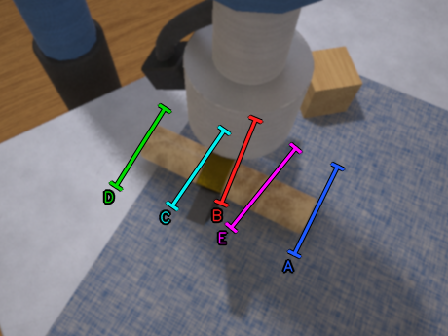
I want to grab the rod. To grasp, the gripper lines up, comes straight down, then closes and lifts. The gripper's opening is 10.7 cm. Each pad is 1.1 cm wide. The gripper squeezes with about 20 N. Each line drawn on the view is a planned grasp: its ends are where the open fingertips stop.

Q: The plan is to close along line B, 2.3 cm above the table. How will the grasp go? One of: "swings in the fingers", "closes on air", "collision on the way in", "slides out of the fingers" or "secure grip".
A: secure grip
